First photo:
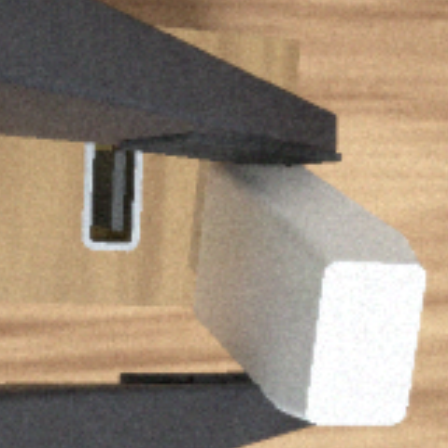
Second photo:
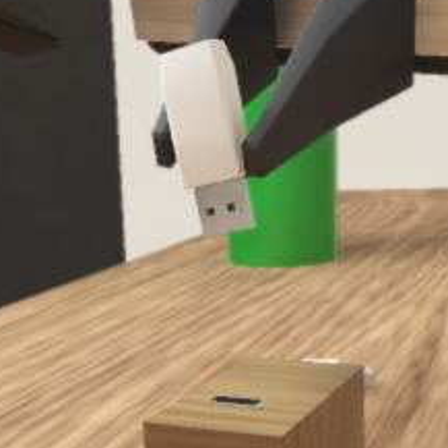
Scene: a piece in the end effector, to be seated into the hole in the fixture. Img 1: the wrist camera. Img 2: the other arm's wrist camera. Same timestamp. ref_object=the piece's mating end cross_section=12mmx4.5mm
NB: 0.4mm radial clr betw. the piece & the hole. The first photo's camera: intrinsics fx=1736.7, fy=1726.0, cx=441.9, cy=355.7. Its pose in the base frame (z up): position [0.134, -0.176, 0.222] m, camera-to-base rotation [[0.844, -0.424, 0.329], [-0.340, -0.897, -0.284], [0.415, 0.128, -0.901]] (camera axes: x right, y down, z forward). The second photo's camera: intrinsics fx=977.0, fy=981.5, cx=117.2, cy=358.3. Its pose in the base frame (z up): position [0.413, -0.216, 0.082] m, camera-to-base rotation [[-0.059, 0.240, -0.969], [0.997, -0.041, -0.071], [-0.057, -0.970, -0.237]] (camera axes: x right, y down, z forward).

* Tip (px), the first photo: (215, 211)
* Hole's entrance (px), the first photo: (112, 191)
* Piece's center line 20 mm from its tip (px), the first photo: (275, 264)
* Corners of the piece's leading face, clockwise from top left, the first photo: (199, 151), (243, 153), (230, 269), (187, 267)
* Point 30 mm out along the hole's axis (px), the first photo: (182, 202)
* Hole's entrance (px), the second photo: (235, 400)
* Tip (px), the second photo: (229, 232)
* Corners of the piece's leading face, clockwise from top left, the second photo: (203, 237), (210, 235), (255, 226), (248, 228)
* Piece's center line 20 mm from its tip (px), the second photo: (212, 148)
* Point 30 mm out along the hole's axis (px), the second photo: (231, 281)
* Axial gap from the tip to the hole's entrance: 41.8 mm
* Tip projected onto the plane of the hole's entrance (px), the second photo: (234, 400)
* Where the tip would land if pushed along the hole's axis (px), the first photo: (112, 193)

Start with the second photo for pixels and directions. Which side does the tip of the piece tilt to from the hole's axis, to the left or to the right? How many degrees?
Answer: 10 degrees right

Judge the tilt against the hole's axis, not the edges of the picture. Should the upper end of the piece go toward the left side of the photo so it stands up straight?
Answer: No

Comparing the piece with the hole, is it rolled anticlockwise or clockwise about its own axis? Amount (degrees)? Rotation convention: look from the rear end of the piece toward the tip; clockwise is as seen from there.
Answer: 0 degrees

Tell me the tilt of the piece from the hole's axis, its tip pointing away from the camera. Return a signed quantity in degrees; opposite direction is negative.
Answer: -5

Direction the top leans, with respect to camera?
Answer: Away from the camera.
